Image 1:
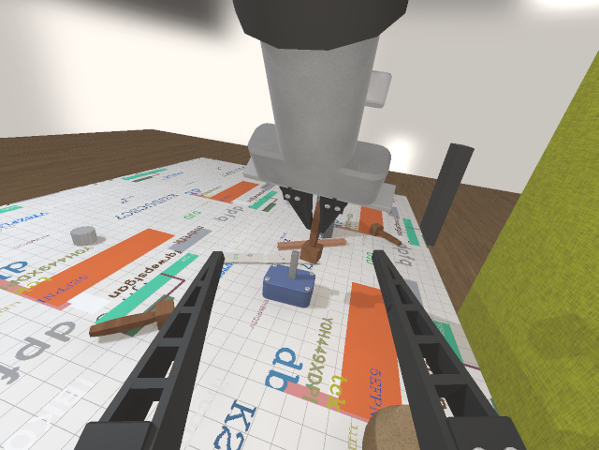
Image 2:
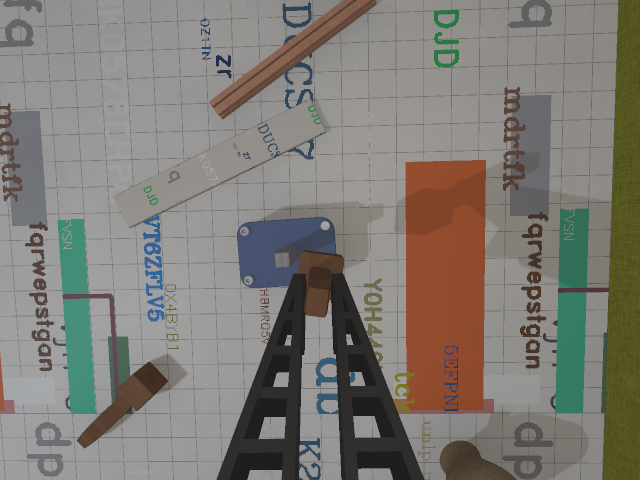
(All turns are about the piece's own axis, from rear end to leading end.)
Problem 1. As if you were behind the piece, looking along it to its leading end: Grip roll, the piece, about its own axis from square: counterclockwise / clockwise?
clockwise
